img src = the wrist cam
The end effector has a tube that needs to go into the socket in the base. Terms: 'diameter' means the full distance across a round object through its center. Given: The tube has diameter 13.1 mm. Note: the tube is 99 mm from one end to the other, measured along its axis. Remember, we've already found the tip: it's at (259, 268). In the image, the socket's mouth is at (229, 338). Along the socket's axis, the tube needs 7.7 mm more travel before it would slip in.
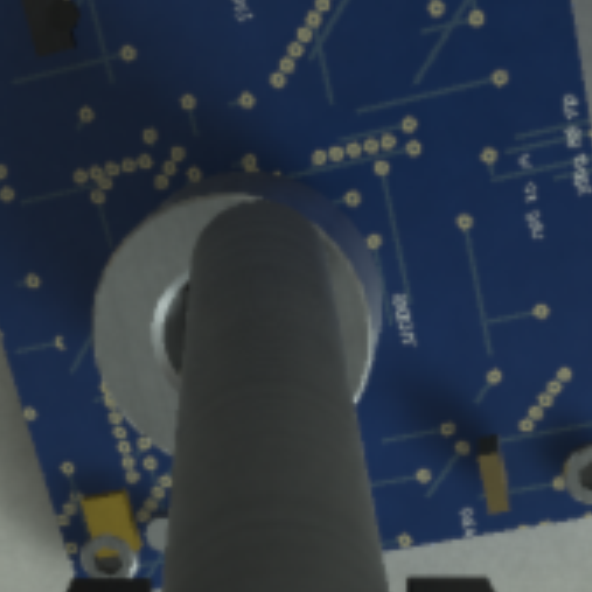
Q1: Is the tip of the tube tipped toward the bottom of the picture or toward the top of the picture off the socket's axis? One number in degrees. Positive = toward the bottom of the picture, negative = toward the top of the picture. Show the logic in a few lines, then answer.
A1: Tip at (259, 268)
50 mm back along its center line: (269, 480)
If it were straight, that would be at (151, 437)
The difference has a component of 40.4 px toward the bottom of the picture
At about 14.05 px/mm, that's 40.4 / 14.05 = 2.9 mm
Its back end leans asin(2.9 / 50) = 3° that way, so its tip points toward the top of the picture
Final answer: -3
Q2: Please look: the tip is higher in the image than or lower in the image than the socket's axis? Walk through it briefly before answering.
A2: Tip at (259, 268), socket at (229, 338)
Gap along the axis ≈ 7.7 mm
Pushed straight in, it lands at (270, 251)
Its miss has a component of 89.0 px toward the top of the picture
Scale that way ≈ 9.73 px/mm
Offset = 89.0 / 9.73 = 9.1 mm
Final answer: higher
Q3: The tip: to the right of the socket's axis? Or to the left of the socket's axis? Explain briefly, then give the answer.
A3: Tip at (259, 268), socket at (229, 338)
Gap along the axis ≈ 7.7 mm
Pushed straight in, it lands at (270, 251)
Its miss has a component of 40.5 px to the right
Scale that way ≈ 9.76 px/mm
Offset = 40.5 / 9.76 = 4.1 mm
Final answer: right
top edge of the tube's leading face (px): (259, 200)
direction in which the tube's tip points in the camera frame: [0.00, -0.46, 0.89]
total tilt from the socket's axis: 10°
